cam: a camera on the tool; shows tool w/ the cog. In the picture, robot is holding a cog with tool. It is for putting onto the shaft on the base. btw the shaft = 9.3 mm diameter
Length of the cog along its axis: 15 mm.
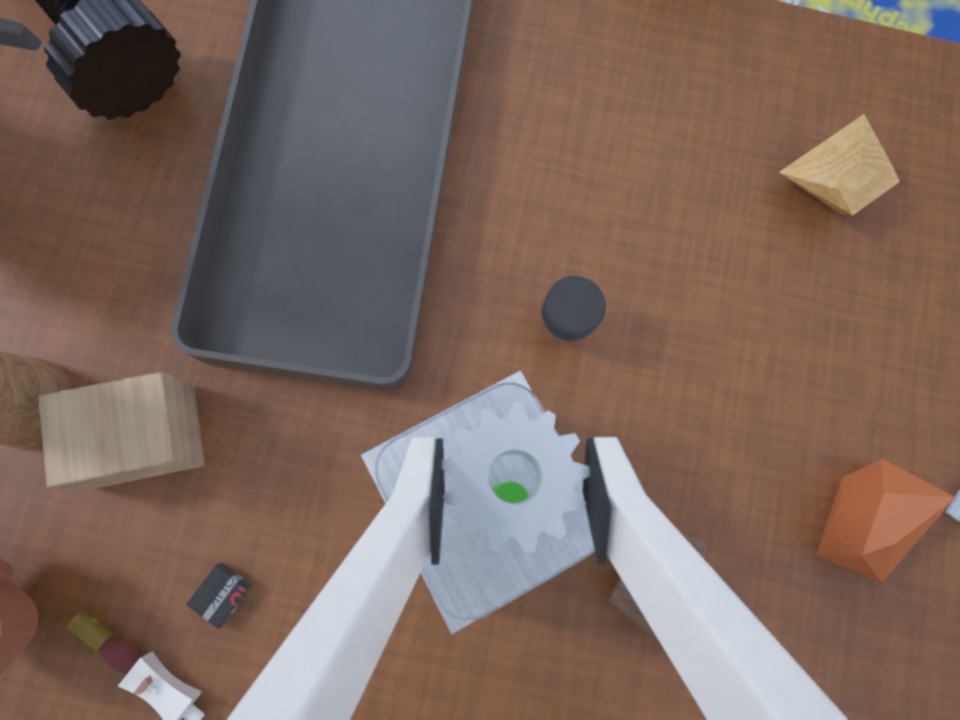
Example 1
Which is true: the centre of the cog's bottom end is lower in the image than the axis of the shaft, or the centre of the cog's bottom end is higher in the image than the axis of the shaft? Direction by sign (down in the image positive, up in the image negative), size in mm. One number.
-5
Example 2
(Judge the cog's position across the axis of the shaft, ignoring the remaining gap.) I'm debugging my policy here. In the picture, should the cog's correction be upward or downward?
Downward
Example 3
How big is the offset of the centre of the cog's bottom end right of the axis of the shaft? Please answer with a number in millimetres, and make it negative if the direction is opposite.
-2
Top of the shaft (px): (511, 499)
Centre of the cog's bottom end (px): (511, 478)
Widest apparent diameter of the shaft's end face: 37 px
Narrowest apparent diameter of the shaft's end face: 36 px
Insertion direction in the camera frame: [-0.06, 0.20, 0.98]
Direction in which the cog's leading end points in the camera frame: [0.00, 0.20, 0.98]
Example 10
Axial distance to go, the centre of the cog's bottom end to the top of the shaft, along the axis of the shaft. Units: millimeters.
Hard to tell from nearly end-on: probably 19 to 38 mm. A side view would help.
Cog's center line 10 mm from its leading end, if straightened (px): (516, 477)
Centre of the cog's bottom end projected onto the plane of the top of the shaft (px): (502, 481)
